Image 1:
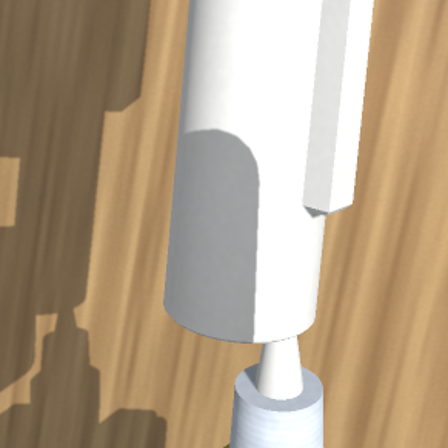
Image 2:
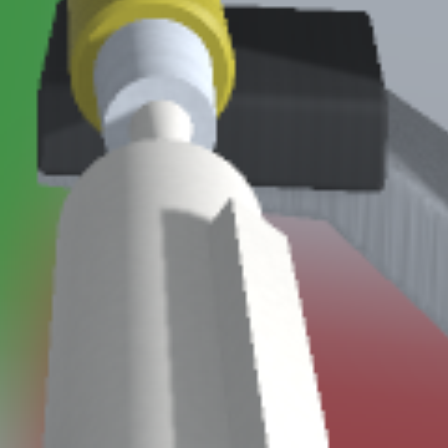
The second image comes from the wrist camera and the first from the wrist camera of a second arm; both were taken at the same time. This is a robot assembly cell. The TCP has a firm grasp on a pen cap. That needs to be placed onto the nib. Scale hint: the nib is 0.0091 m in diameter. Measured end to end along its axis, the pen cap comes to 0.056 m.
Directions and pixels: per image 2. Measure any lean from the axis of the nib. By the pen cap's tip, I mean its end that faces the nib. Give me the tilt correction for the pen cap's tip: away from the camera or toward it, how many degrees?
Toward the camera, 4°
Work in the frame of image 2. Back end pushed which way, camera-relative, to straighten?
Away from the camera.
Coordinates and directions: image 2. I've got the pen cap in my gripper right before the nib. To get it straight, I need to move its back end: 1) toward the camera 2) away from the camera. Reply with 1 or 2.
2
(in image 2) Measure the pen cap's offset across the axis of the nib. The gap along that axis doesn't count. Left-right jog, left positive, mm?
-0.9 mm
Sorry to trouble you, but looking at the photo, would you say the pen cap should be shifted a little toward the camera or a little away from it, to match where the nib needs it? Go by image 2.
toward
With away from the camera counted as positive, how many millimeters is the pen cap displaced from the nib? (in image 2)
3.8 mm
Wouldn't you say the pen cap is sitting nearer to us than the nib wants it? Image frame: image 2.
No
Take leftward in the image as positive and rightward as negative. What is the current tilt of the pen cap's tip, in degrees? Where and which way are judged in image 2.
-2°
